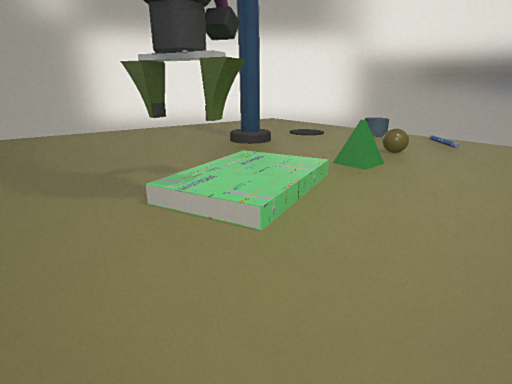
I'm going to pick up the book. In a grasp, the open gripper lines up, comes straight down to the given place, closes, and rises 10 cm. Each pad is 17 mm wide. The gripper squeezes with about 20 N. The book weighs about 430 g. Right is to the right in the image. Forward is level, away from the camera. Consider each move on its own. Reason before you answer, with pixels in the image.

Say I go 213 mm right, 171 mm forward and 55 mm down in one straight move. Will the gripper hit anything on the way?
Path of the gripper's tip: (184, 118) to (348, 143)
Height above the table: 83 mm to 28 mm
After 246 mm, a finger hits the pyramid at (362, 142).
Answer: Yes.

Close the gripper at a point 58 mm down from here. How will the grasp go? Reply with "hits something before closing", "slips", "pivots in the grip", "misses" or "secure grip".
Open fingertips: (166, 172) and (213, 179)
Their height above the table: 25 mm
Way in: clear.
Between the pads: nothing. They close 4 mm short of it.
Answer: misses
